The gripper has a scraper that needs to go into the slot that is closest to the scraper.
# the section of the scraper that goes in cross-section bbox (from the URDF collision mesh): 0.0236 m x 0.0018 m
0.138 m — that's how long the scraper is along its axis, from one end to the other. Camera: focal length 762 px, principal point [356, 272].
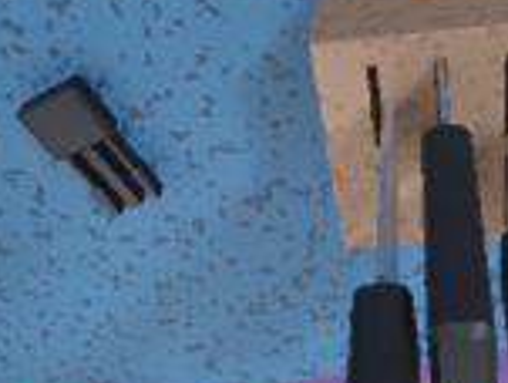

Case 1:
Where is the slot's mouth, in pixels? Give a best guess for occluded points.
[376, 107]
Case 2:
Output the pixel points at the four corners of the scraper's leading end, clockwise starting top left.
[385, 98], [388, 97], [397, 161], [393, 161]
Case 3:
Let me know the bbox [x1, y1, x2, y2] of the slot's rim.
[365, 65, 386, 146]
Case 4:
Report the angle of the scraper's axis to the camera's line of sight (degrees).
31°
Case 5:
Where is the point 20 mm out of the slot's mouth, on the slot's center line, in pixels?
[374, 148]
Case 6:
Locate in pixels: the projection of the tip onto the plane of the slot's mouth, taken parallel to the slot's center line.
[391, 125]
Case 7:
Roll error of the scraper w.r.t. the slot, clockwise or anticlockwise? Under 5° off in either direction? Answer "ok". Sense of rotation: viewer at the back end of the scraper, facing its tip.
ok
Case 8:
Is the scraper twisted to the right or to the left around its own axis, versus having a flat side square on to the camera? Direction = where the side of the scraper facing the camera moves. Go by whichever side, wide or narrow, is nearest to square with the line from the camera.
Left
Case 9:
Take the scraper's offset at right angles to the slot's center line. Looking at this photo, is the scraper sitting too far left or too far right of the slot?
It's sitting too far right.
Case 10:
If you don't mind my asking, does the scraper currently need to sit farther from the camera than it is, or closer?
closer
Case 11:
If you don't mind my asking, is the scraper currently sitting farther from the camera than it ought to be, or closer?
farther
